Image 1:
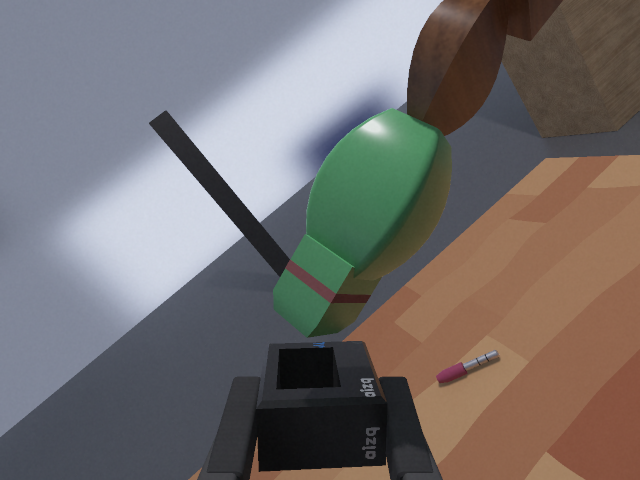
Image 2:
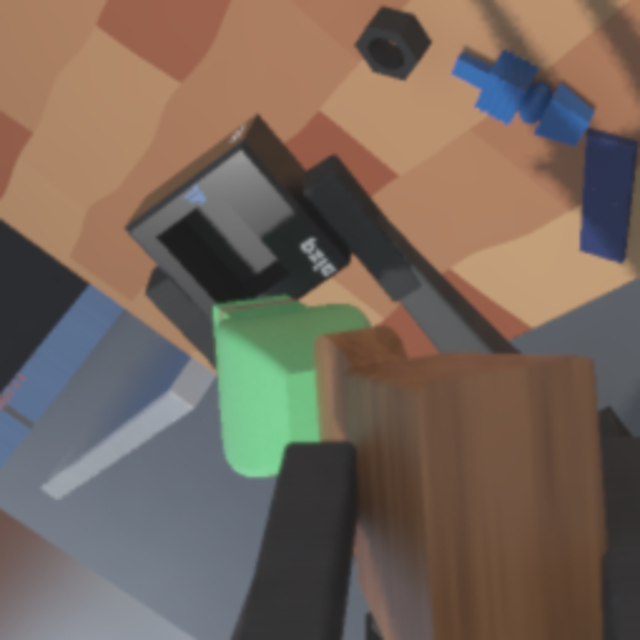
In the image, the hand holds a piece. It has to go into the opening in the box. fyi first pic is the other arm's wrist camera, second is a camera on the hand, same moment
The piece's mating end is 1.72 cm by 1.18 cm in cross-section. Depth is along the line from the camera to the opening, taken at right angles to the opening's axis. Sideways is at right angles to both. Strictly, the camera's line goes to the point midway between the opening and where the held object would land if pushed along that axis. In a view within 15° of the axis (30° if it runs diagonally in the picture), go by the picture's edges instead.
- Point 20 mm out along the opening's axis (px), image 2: (197, 310)
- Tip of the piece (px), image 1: (307, 321)
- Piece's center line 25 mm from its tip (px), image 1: (368, 217)
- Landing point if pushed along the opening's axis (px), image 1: (308, 392)
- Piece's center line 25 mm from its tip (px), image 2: (288, 379)
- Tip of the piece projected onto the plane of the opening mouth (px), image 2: (264, 302)
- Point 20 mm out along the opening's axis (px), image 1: (306, 287)
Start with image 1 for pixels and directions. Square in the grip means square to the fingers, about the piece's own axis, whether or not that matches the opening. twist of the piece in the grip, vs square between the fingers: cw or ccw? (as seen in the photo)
ccw
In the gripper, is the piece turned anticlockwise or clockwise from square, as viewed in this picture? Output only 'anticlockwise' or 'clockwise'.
anticlockwise
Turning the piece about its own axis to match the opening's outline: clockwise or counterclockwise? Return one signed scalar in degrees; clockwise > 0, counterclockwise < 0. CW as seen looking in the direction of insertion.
-37
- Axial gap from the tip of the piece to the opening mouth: 16 mm
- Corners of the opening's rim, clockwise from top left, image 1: (279, 348), (333, 347), (341, 387), (276, 389)
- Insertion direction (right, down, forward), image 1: [0.01, 0.98, 0.20]
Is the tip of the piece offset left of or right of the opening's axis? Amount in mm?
0 mm
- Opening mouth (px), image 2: (223, 255)
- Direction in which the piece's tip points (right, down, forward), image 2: [-0.41, 0.01, 0.91]
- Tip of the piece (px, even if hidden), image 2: (248, 349)
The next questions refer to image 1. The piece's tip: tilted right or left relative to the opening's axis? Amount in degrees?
Left, 30°
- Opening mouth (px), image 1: (307, 366)
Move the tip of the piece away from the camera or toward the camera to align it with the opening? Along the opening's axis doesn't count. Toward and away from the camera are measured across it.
Away
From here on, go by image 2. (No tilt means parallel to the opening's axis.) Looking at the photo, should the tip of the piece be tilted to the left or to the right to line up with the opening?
To the right.
